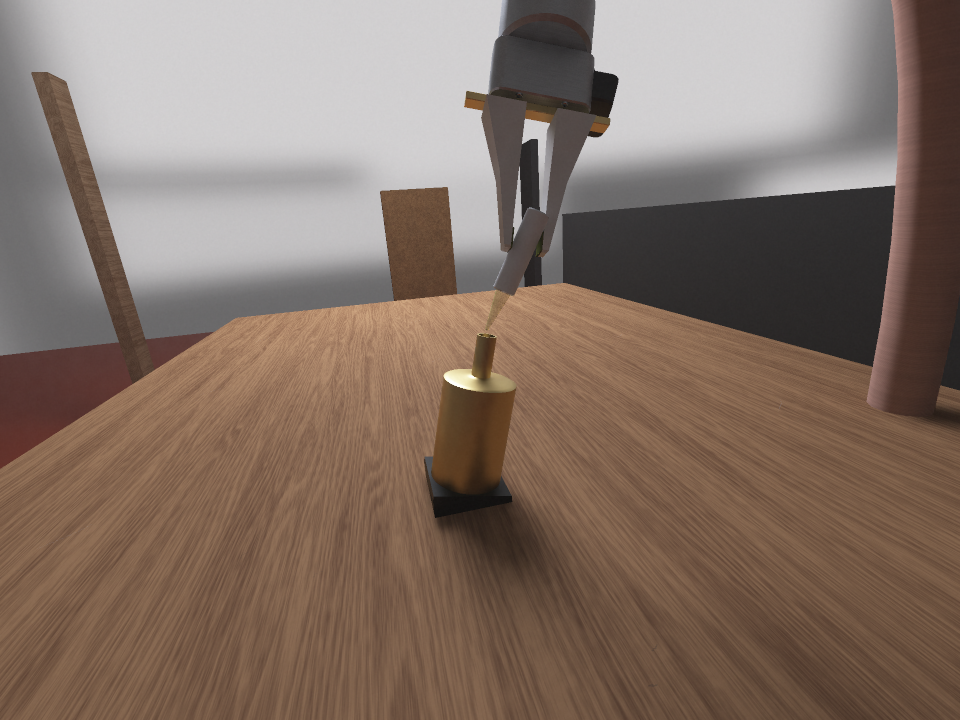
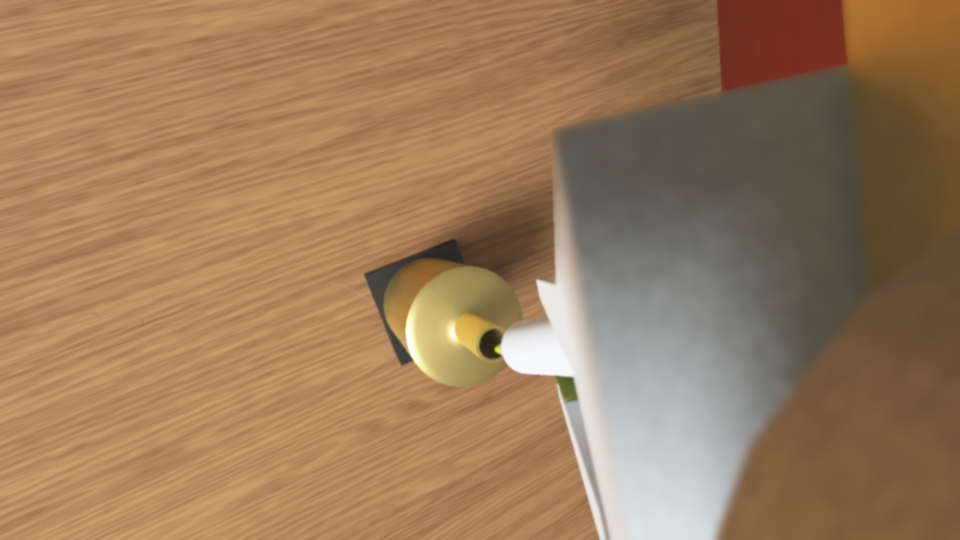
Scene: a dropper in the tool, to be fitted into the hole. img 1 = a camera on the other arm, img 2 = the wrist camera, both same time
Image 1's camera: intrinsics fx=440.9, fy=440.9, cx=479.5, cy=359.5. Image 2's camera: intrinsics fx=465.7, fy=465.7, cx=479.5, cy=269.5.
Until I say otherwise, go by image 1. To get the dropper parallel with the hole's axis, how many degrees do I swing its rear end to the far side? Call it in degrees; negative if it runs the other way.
-2
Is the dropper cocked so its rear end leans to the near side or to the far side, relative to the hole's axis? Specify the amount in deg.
far side, 2 degrees
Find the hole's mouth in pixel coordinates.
[486, 335]
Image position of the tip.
[486, 330]
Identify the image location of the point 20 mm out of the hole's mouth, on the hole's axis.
[490, 309]
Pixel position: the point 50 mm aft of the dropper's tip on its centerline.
[513, 268]
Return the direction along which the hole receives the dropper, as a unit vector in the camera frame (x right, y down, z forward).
[-0.14, 0.96, 0.25]
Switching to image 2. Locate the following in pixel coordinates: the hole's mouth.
[493, 344]
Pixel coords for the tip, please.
[497, 349]
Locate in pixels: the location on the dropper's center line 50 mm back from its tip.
[548, 344]
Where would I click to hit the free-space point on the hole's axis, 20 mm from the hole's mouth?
[513, 356]
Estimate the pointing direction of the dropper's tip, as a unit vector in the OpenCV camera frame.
[-0.25, 0.19, 0.95]
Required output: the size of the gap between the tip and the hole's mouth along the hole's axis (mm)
4.1 mm
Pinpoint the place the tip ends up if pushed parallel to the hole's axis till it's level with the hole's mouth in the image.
[494, 346]
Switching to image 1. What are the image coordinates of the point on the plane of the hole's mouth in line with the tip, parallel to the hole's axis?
[485, 335]
